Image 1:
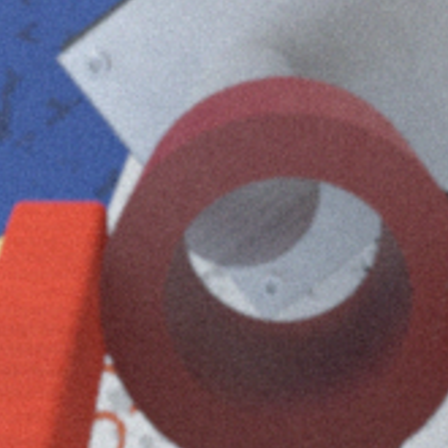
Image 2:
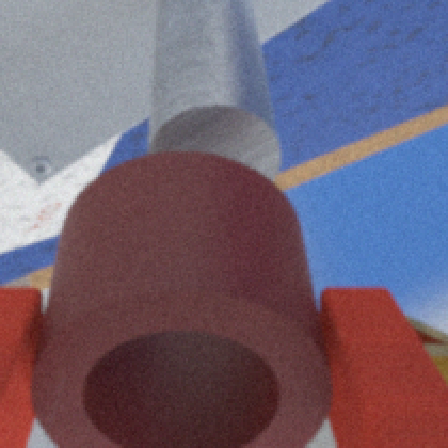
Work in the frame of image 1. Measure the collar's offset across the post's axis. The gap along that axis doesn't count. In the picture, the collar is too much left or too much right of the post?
Too much right
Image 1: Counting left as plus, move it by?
4.5 mm
